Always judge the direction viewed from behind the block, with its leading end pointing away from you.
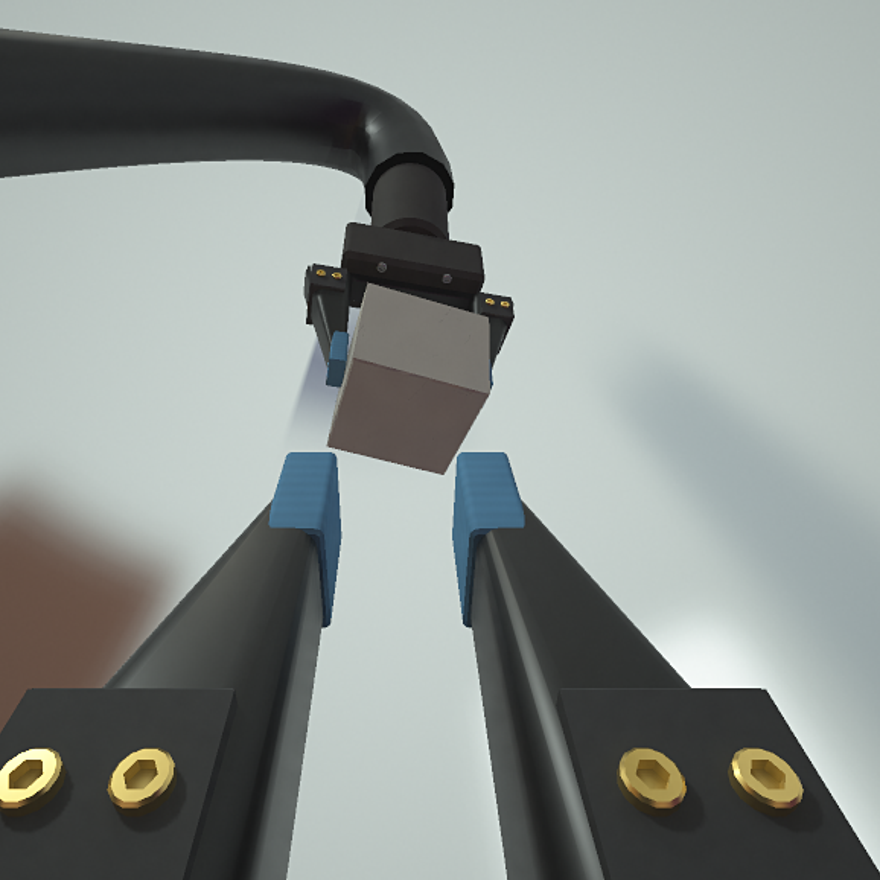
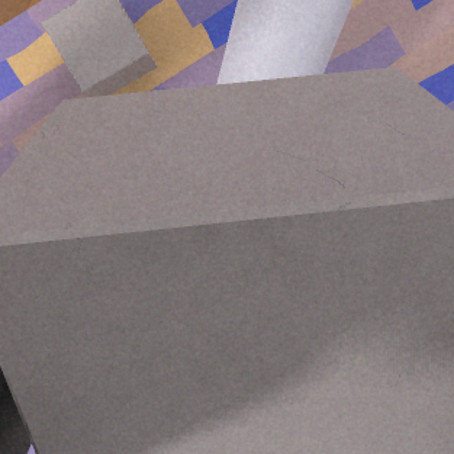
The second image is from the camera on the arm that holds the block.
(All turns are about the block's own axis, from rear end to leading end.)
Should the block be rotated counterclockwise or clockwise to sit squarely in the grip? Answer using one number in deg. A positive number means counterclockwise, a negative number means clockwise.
-4.5
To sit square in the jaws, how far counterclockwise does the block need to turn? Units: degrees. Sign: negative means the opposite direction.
-4.5
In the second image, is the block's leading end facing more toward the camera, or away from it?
Away
